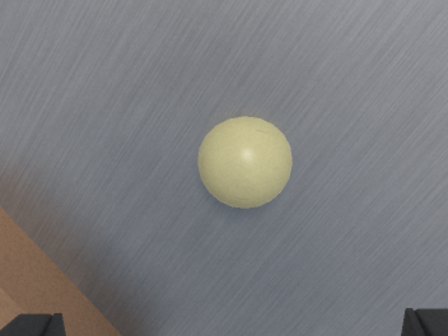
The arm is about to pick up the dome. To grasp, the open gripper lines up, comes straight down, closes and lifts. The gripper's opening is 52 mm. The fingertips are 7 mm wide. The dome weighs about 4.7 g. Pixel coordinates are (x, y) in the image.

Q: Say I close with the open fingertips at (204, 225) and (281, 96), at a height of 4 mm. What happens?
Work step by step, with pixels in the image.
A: Way in: clear.
The fingers overlap it by 12 mm from their tips.
Width at the pads: 29 mm
Once gripped, the pads press on it about 15° from head-on.
Weight: about 4.7 g
Center of mass: (245, 168), 1 mm horizontally from the middle of where it's gripped
The pads can hold that.
Answer: It's held firmly, and lifts cleanly.
